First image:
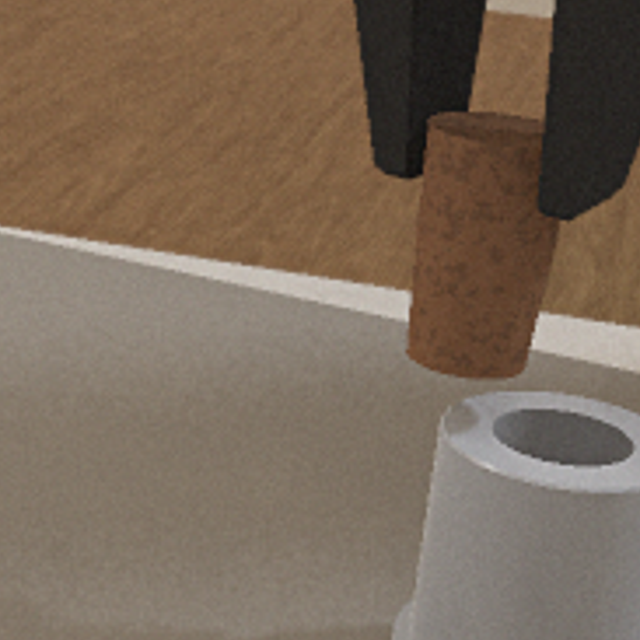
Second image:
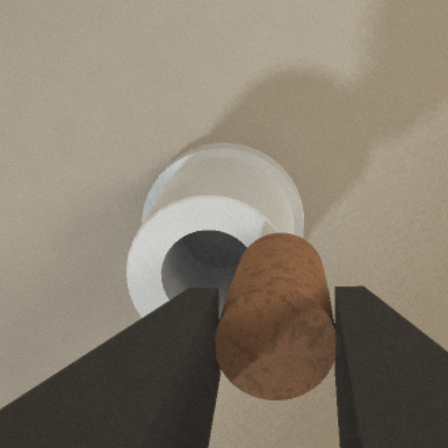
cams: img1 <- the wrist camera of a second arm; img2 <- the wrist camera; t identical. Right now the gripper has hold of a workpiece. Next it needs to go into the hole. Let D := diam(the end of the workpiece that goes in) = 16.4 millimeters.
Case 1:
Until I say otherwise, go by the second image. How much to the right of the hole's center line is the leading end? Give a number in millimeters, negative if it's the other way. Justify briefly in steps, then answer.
Leading end at [281, 273], hole at [209, 275]
Gap along the axis ≈ 7.3 mm
Pushed straight in, it lands at [281, 259]
Its miss has a component of 68.4 px right
Scale that way ≈ 5.62 px/mm
Offset = 68.4 / 5.62 = 12.2 mm
So: 12.2

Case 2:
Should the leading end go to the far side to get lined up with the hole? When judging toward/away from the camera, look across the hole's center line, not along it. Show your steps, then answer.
The second image: leading end at [281, 273], hole at [209, 275]
The first image: leading end at [465, 358], hole at [562, 436]
Let g be the gap along the axis, d the offset away from the second image's camera, and s the offset to the right in the second image
s ≈ 12.2 mm
In the second image it looks -3.5 mm out along the axis: 0.36 g + 0.93 d - 0.09 s = -3.5
In the first image it looks 7.5 mm out along the axis: 0.93 g + 0.32 d + 0.2 s = 7.5
Solving: g = 7.3 mm, d = -5.4 mm
So: yes

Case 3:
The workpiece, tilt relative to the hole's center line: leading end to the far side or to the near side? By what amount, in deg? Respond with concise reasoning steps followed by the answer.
Leading end at [281, 273]
20 mm back along its center line: [277, 321]
If it were straight, that would be at [278, 318]
The difference has a component of 2.5 px to the far side
At about 6.22 px/mm, that's 2.5 / 6.22 = 0.4 mm
Its rear end leans asin(0.4 / 20) = 1° that way, so its leading end points to the near side
So: near side, 1°
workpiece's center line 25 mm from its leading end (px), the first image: [499, 157]
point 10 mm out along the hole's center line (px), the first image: [576, 360]
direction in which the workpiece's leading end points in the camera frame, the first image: [-0.09, 0.90, 0.42]
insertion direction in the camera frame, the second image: [-0.03, -0.24, 0.97]
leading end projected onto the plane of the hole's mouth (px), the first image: [457, 412]
